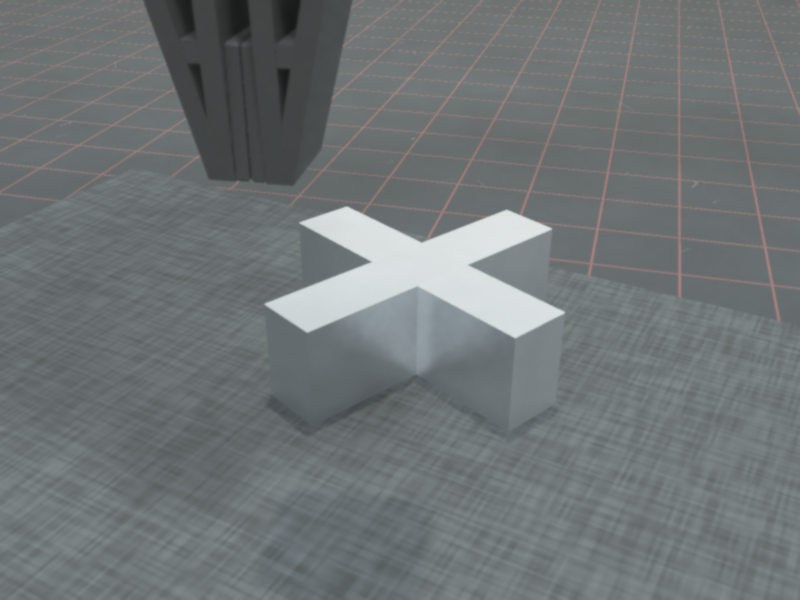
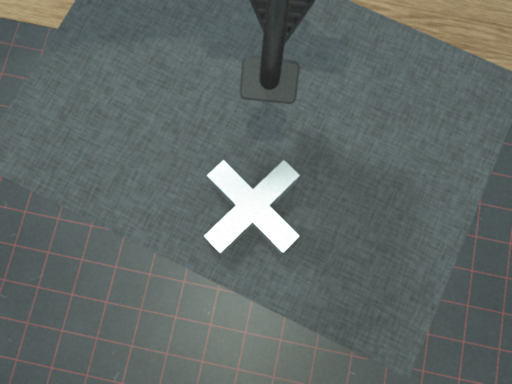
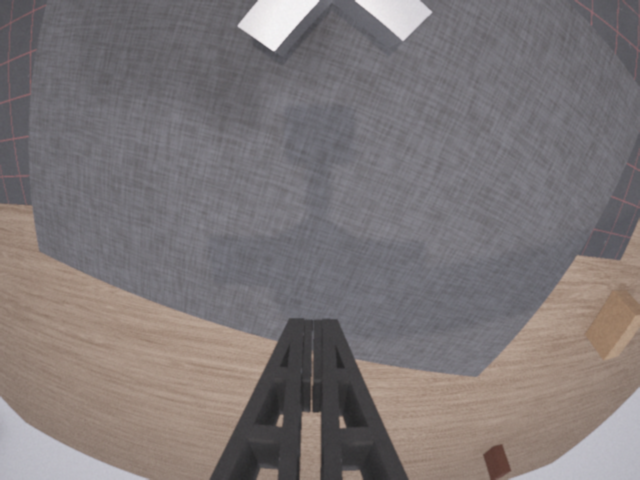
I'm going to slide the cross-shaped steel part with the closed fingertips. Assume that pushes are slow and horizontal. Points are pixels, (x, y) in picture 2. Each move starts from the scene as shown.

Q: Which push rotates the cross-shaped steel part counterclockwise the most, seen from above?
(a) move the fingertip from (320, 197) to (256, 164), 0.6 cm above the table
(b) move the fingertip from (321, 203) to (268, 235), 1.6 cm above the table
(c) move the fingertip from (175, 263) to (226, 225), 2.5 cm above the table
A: (a)

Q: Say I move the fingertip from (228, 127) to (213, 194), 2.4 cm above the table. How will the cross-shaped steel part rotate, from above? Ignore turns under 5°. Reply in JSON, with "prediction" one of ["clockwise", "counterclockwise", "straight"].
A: {"prediction": "counterclockwise"}

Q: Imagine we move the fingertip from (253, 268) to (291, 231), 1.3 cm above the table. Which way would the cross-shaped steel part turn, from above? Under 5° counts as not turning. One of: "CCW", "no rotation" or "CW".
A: CCW

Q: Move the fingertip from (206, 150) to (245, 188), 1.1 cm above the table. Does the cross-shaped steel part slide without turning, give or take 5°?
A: No.

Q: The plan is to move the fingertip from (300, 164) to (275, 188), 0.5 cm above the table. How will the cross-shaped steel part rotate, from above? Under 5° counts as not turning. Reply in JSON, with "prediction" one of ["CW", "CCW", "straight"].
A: {"prediction": "straight"}

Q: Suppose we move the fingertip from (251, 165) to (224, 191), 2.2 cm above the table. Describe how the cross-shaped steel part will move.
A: It slides, and turns counterclockwise by about 30° (seen from above).

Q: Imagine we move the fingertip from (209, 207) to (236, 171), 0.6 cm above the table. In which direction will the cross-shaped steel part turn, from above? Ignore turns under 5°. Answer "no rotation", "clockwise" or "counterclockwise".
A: clockwise

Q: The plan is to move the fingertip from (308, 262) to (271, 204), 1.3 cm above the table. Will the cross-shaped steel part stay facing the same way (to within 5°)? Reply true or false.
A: false
